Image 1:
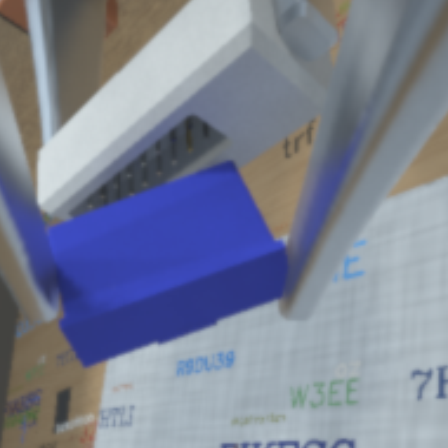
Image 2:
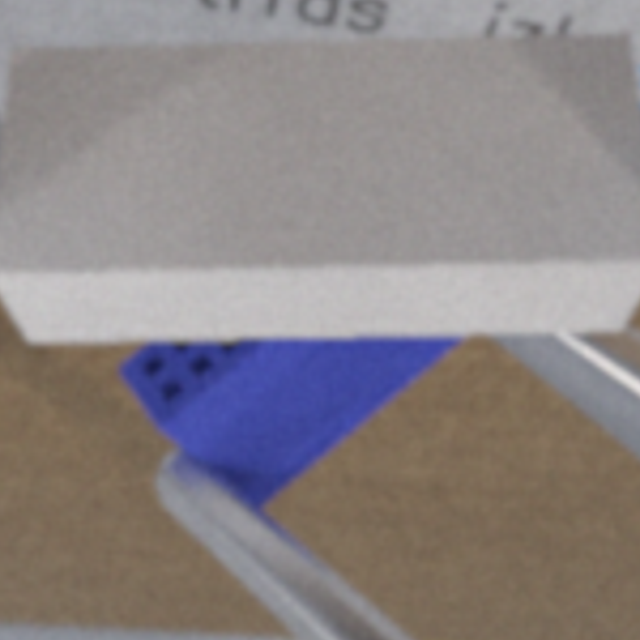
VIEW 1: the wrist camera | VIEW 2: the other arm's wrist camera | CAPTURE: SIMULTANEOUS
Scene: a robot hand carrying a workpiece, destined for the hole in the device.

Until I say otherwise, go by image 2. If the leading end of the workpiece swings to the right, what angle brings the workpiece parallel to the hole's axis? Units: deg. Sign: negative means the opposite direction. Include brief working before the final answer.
Leading end at [264, 290]
20 mm back along its center line: [328, 368]
If it were straight, that would be at [273, 362]
The difference has a component of 53.9 px to the right
At about 8.0 px/mm, that's 53.9 / 8.0 = 6.7 mm
Its rear end leans asin(6.7 / 20) = 20° that way, so its leading end points to the left
Final answer: 20

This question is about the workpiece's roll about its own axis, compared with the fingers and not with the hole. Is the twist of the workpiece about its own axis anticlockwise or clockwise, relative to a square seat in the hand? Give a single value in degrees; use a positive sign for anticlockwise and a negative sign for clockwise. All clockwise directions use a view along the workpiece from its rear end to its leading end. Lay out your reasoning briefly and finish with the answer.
Across its leading end, its midline runs from [137, 398] to [393, 180]
Square in the fingers, that would run from [159, 422] to [367, 161]
So it's rolled about 14° anticlockwise
Final answer: 14

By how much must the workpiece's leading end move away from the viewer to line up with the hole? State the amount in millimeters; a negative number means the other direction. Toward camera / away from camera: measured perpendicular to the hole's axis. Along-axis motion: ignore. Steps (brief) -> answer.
Image 2: leading end at [264, 290], hole at [259, 254]
Image 1: leading end at [146, 215], hole at [144, 181]
Let g be the gap along the axis, d the offset away from image 2's camera, and s the offset to the right in image 2
s ≈ 0.1 mm
In image 2 it looks 3.9 mm out along the axis: 0.48 g - 0.88 d = 3.9
In image 1 it looks 6.2 mm out along the axis: 0.79 g + 0.47 d - 0.39 s = 6.2
Solving: g = 8.0 mm, d = -0.1 mm
Final answer: 0.1

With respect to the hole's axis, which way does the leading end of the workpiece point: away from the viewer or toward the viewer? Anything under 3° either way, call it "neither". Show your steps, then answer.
Leading end at [264, 290]
20 mm back along its center line: [328, 368]
If it were straight, that would be at [273, 362]
The difference has a component of 16.5 px toward the viewer
At about 7.38 px/mm, that's 16.5 / 7.38 = 2.2 mm
Its rear end leans asin(2.2 / 20) = 6° that way, so its leading end points away from the viewer
Final answer: Away

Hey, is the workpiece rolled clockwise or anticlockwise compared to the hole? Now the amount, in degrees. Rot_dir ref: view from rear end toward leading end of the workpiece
35° clockwise
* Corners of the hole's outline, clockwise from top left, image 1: [66, 214], [192, 112], [235, 142], [108, 233]
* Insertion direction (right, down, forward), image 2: [-0.03, -0.34, -0.94]
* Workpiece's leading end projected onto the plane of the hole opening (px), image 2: [260, 255]
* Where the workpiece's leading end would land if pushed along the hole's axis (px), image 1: [144, 180]
